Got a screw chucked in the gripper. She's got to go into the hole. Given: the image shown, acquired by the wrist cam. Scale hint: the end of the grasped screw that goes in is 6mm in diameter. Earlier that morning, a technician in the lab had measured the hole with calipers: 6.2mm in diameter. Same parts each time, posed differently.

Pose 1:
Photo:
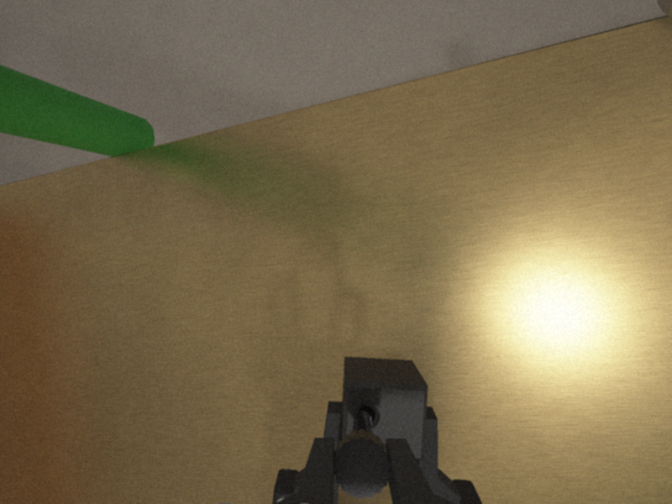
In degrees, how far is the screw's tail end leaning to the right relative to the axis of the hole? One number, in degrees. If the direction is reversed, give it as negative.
-3
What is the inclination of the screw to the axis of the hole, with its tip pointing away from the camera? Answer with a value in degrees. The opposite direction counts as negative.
7
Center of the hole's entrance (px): (366, 416)

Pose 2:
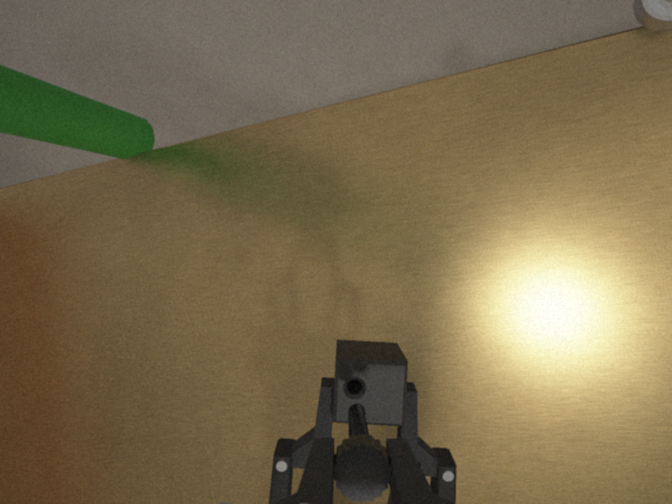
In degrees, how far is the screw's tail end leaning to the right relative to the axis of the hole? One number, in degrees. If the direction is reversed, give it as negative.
0
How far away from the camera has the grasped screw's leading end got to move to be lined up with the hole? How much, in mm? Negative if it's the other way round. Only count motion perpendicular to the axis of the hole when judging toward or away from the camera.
0.0
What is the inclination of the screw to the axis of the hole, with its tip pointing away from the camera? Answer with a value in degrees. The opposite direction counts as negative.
0
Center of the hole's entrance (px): (354, 388)

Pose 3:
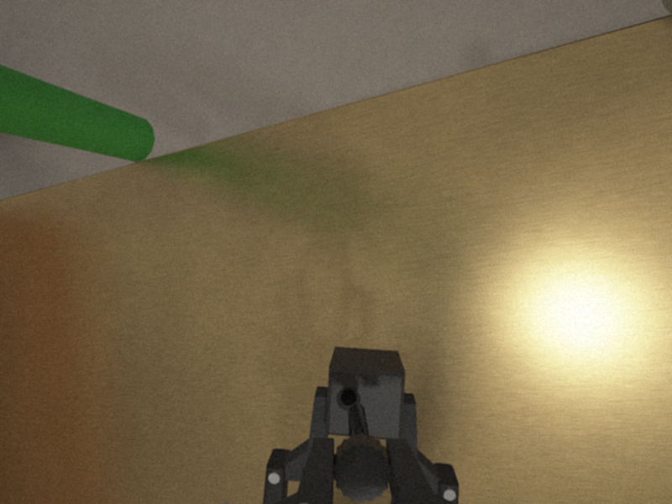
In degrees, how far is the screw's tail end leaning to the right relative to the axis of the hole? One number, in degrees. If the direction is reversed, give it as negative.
3
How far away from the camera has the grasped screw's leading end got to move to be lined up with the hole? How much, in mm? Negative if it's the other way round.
1.5
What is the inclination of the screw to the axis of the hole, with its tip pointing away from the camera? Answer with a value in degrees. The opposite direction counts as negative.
0
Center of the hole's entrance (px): (348, 399)

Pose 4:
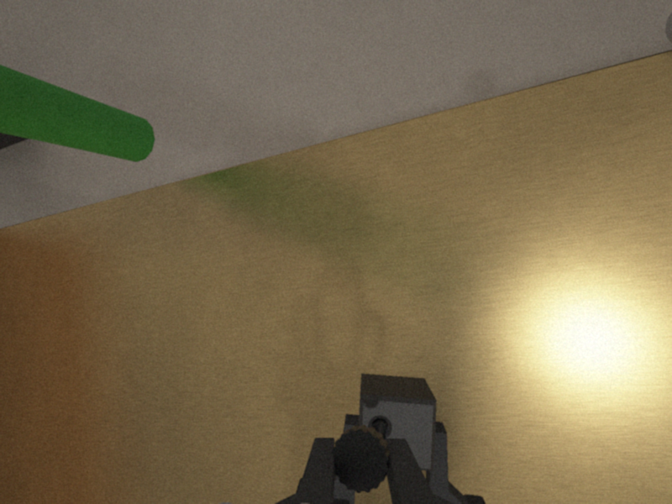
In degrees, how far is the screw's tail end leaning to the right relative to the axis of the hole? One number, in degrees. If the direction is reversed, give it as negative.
-10
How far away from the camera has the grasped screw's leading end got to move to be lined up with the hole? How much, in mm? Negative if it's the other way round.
5.4
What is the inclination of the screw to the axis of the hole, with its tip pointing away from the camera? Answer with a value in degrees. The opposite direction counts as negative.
11
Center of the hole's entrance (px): (379, 427)

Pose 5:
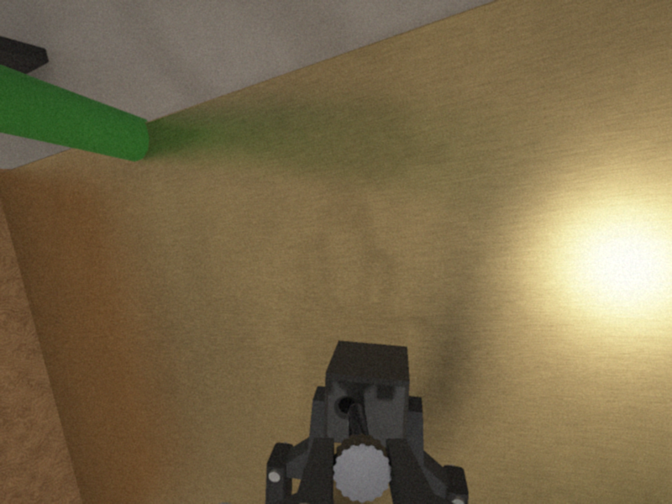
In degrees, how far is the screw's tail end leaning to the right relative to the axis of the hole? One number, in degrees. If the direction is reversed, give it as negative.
6
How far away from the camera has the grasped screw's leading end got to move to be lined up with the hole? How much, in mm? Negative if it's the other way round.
0.9
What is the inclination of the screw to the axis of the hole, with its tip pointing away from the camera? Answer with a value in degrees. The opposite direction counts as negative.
10
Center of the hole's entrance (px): (346, 407)
